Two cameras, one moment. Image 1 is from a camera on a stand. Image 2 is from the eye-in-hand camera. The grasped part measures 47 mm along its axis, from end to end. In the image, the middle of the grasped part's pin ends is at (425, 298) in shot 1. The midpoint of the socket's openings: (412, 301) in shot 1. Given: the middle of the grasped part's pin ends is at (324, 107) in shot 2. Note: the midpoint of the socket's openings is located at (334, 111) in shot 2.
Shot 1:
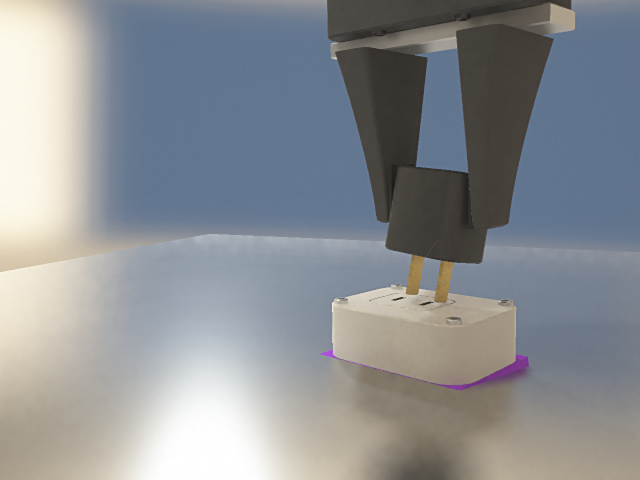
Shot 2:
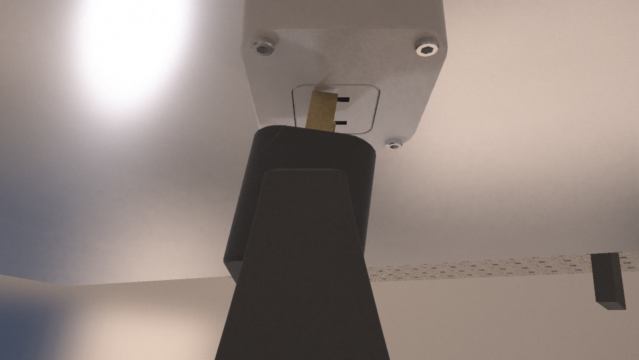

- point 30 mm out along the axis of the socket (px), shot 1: (411, 220)
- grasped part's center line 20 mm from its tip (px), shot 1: (434, 245)
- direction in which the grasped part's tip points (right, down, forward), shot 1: [-0.15, 0.99, 0.07]
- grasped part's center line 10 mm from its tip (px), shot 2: (318, 140)
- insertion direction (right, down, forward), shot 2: [0.00, -0.93, 0.36]
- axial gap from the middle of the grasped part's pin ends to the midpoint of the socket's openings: 1.2 mm
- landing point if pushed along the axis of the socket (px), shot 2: (324, 103)
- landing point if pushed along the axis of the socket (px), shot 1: (425, 301)
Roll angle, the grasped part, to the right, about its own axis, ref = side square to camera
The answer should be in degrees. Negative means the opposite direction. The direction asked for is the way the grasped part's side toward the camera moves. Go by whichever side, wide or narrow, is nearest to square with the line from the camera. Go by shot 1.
-32.7
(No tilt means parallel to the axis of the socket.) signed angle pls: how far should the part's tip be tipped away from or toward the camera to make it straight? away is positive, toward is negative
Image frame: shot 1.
+4.3°
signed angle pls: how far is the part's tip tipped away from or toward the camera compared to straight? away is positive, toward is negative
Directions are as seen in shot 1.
-4.3°
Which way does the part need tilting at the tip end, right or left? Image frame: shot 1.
Right
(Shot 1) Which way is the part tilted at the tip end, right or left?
Left
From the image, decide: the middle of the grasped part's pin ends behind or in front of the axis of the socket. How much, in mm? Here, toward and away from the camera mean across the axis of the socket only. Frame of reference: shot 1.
0.2 mm in front
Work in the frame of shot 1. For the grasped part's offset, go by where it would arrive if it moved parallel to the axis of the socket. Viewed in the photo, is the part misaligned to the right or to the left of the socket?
Right
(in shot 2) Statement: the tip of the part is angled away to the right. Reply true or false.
true
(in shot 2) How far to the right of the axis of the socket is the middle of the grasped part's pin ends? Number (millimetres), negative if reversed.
-2.6
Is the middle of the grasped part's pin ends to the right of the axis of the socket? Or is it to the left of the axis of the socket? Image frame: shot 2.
left
